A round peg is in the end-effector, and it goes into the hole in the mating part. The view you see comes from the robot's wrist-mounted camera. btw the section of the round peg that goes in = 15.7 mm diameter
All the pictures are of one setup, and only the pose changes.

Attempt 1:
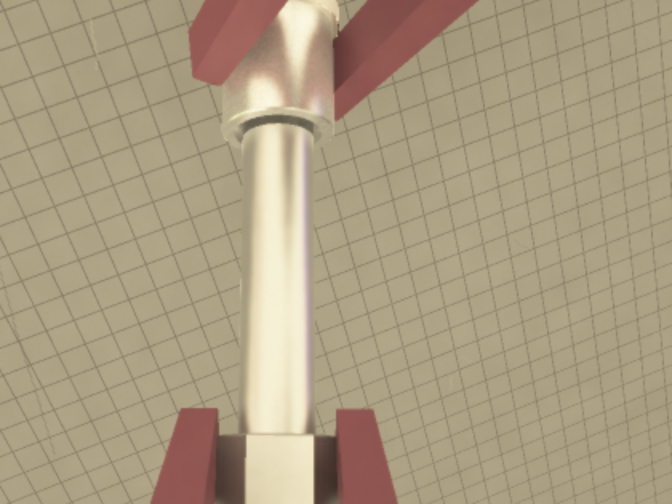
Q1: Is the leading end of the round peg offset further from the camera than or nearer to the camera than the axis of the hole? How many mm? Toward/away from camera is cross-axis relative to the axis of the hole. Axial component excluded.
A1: 0.0 mm
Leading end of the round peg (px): (278, 139)
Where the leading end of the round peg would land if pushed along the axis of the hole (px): (278, 134)

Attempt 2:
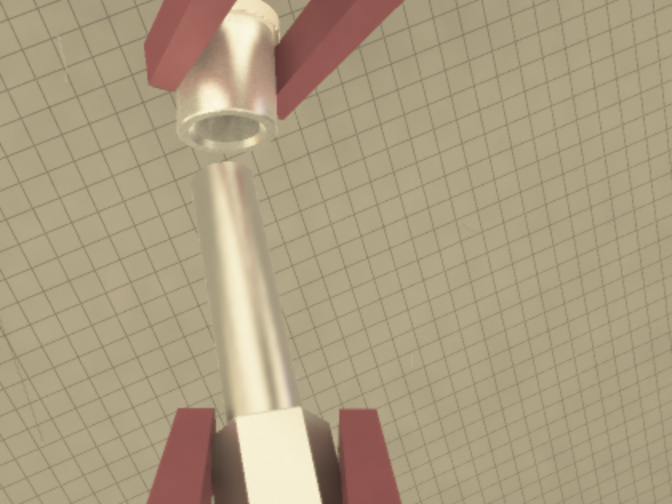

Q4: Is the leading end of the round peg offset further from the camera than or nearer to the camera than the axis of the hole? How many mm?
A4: 1.0 mm further
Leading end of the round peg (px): (222, 183)
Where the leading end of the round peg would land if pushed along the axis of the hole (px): (221, 135)
